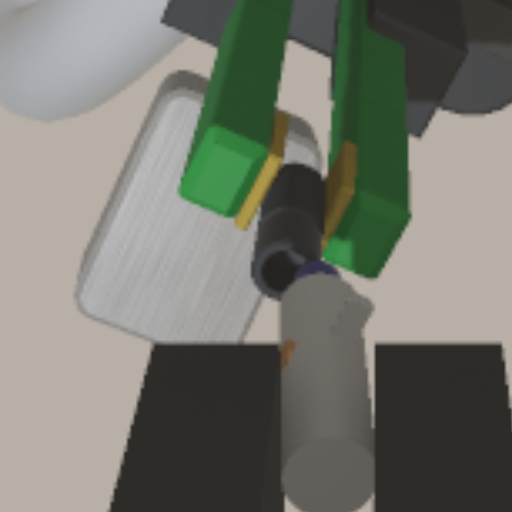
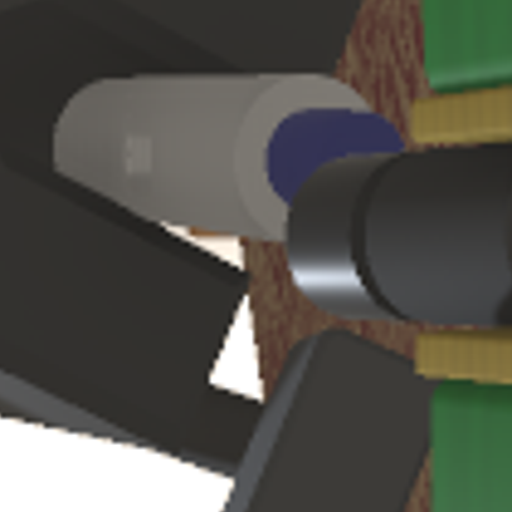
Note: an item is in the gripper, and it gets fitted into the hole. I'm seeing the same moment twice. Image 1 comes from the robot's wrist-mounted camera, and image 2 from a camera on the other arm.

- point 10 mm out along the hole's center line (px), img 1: [280, 315]
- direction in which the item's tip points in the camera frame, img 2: [0.22, 0.04, -0.98]
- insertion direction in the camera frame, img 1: [0.00, -0.30, 0.96]
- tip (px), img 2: [363, 163]
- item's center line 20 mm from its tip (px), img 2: [219, 154]
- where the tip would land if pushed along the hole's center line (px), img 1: [318, 278]
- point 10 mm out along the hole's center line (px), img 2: [271, 239]
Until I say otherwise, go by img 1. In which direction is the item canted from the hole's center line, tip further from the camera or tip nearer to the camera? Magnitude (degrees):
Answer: 0°
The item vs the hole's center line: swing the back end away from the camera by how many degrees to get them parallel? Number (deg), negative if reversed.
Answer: 0
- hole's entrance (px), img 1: [285, 272]
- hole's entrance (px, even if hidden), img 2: [352, 237]
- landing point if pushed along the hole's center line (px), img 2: [368, 163]
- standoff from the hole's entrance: 0.5 mm
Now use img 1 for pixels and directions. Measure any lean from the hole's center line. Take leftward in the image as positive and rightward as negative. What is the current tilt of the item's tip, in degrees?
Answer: 4°
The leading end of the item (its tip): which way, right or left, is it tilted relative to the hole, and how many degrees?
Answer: Left, 4°
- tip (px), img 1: [317, 280]
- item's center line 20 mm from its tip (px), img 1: [323, 372]
